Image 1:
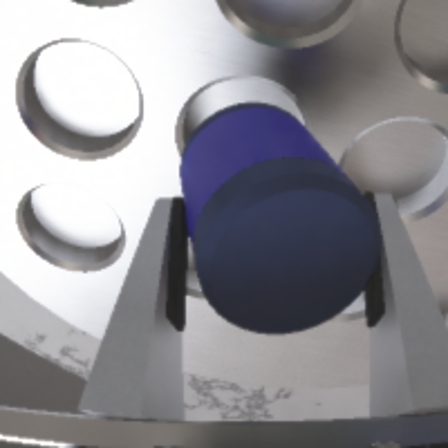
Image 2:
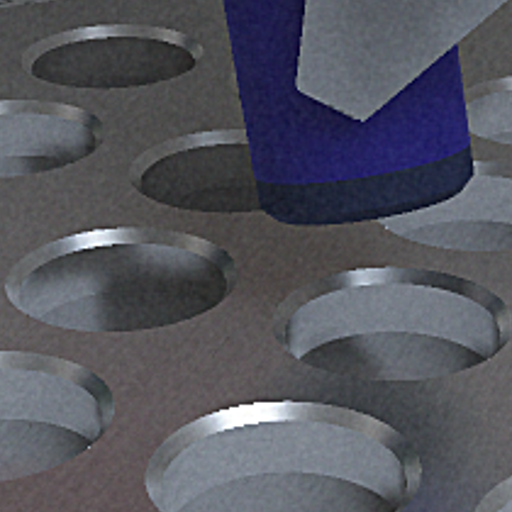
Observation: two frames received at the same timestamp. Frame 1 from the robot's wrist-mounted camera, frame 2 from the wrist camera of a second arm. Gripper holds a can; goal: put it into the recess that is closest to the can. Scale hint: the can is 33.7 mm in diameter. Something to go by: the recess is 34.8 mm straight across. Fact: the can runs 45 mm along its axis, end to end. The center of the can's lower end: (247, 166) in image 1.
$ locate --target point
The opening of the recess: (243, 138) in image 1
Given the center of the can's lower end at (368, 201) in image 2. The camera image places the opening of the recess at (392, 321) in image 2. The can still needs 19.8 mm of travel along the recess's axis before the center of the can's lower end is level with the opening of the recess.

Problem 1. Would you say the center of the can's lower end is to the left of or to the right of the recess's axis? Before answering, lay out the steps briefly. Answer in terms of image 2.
Leading end at (368, 201), recess at (392, 321)
Gap along the axis ≈ 19.8 mm
Pushed straight in, it lands at (368, 315)
Its miss has a component of 23.7 px left
Scale that way ≈ 6.22 px/mm
Offset = 23.7 / 6.22 = 3.8 mm
Answer: left
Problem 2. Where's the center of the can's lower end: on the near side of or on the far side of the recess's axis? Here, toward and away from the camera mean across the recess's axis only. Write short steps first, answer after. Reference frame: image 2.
Image 2: leading end at (368, 201), recess at (392, 321)
Image 1: leading end at (247, 166), recess at (243, 138)
Let g be the gap along the axis, d the offset away from image 2's camera, and s the offset to the right in image 2
s ≈ -3.8 mm
In image 2 it looks 18.5 mm out along the axis: 0.89 g + 0.46 d = 18.5
In image 1 it looks 1.5 mm across the axis (right is positive): 0.99 d + 0.15 s = 1.5
Solving: g = 19.7 mm, d = 2.1 mm
Answer: far side
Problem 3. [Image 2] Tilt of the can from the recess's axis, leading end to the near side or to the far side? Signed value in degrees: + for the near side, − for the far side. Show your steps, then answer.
If it were straight, the can would be seen about 66° from end-on
It's seen about 79° from end-on
Its back end leans 79 - 66 = 13° to the far side, so its leading end points to the near side
Answer: 13
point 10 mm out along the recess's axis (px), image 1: (242, 158)
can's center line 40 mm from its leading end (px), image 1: (288, 251)
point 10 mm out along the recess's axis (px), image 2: (392, 264)
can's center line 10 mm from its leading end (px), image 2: (358, 136)
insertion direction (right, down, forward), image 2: [0.00, 0.83, 0.56]
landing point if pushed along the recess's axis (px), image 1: (249, 126)
